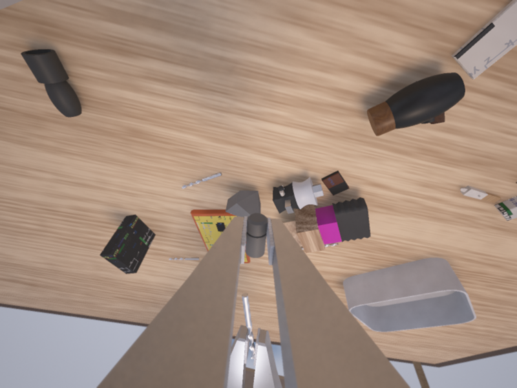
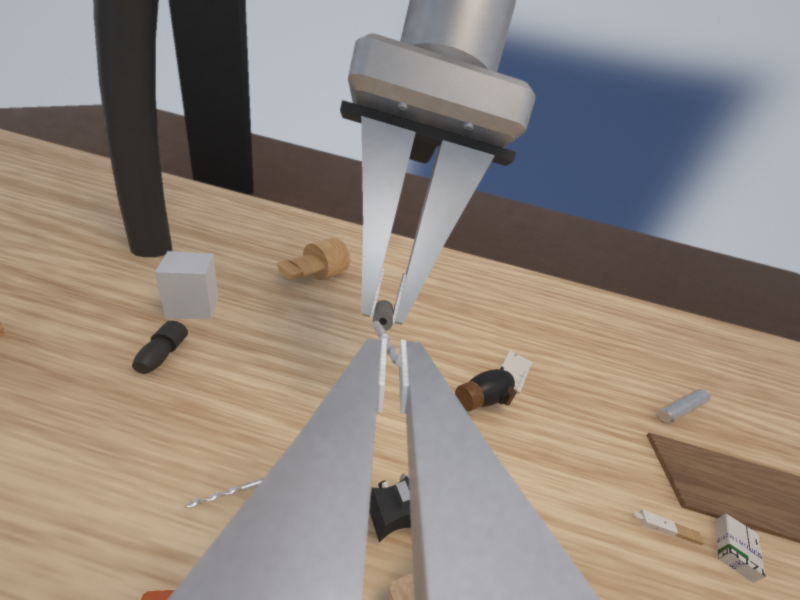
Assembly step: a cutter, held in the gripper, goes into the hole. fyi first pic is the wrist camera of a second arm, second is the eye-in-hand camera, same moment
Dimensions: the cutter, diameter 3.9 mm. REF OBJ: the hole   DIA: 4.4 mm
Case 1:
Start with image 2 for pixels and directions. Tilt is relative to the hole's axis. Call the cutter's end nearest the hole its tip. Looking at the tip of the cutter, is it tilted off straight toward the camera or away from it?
Away

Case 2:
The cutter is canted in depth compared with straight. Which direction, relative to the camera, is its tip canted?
Away from the camera

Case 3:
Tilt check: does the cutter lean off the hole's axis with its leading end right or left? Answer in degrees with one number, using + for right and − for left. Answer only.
-11

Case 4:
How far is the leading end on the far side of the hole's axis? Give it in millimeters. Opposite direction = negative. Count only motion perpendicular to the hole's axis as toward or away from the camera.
-9

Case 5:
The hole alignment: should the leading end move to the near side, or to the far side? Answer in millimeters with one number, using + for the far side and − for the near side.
9

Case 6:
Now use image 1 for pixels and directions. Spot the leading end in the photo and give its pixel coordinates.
(244, 294)

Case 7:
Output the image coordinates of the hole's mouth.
(255, 251)

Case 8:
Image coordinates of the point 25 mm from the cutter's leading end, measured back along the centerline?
(249, 325)

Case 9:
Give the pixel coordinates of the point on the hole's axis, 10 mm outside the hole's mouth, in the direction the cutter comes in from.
(254, 263)

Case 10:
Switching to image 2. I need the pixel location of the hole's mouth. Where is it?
(382, 321)

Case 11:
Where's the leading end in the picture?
(375, 324)

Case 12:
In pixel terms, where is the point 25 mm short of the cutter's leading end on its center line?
(385, 339)

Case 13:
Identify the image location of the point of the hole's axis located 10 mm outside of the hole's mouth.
(382, 328)

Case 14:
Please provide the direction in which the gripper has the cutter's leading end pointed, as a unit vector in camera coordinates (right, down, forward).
[-0.22, -0.17, 0.96]

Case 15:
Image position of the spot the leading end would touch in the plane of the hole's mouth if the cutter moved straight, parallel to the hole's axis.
(378, 306)

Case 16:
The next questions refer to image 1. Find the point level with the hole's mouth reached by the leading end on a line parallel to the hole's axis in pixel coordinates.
(246, 260)
